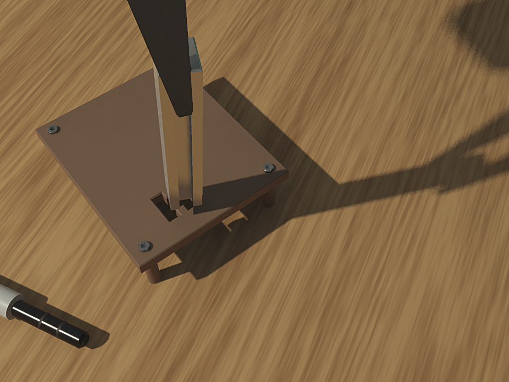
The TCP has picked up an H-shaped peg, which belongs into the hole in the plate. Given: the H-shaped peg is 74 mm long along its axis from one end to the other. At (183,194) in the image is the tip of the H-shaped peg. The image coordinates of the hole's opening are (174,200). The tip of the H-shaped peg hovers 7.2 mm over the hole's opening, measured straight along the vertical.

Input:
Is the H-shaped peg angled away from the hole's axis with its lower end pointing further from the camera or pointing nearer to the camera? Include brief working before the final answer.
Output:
If it were straight, the H-shaped peg would be seen about 36° from end-on
It's seen about 28° from end-on
Its top leans 36 - 28 = 8° nearer to the camera, so its lower end points further from the camera
So: further
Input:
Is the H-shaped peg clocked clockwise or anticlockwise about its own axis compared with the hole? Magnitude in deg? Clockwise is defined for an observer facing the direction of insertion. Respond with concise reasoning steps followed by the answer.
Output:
Across its lower end, its midline runs from (169,196) to (198,191)
Matched to the hole, that would run from (171,201) to (195,186)
So it's rolled about 24° clockwise
So: clockwise, 24 degrees
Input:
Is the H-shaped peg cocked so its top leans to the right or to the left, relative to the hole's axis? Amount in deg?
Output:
right, 4 degrees
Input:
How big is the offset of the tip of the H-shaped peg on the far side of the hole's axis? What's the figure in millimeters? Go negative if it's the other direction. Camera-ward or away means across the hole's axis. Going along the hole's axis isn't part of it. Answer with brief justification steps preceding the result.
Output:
Lower end at (183,194), hole at (174,200)
Gap along the axis ≈ 7.2 mm
Pushed straight in, it lands at (186,205)
Its miss has a component of 7.3 px nearer to the camera
Scale that way ≈ 2.26 px/mm
Offset = 7.3 / 2.26 = 3.2 mm
So: -3.2
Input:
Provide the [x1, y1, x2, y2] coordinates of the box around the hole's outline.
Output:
[153, 182, 196, 219]
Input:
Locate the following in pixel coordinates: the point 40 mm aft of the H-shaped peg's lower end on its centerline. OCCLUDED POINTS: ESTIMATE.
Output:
(180,131)
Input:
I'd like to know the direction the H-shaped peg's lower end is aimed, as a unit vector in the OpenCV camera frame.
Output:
[-0.07, 0.47, 0.88]
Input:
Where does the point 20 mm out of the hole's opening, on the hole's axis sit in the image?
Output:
(167,166)
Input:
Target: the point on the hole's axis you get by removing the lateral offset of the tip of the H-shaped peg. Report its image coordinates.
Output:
(172,189)
